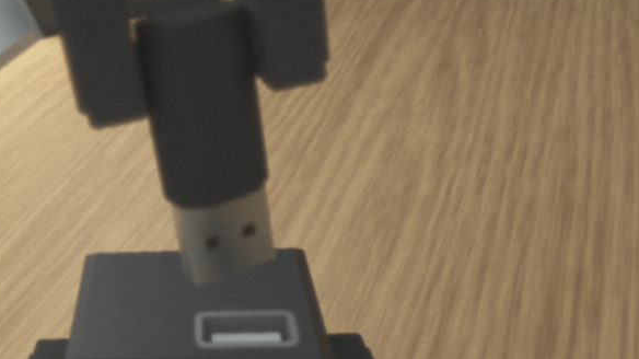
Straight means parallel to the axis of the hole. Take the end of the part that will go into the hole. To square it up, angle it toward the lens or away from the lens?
Away from the lens

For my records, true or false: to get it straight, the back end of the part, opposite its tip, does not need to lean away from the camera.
True

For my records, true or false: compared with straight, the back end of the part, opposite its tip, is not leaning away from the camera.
False

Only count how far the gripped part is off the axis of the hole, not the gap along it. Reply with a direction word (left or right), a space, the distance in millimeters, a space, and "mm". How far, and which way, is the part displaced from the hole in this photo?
left 2.3 mm

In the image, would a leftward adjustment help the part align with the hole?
No

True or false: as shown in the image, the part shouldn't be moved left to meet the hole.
True

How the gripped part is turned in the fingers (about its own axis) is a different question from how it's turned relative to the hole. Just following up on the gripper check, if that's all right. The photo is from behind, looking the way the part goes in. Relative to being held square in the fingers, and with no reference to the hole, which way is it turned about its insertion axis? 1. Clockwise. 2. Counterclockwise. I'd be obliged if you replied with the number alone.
2

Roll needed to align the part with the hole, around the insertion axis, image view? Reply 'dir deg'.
cw 21

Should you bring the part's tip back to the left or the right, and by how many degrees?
The left, 8°
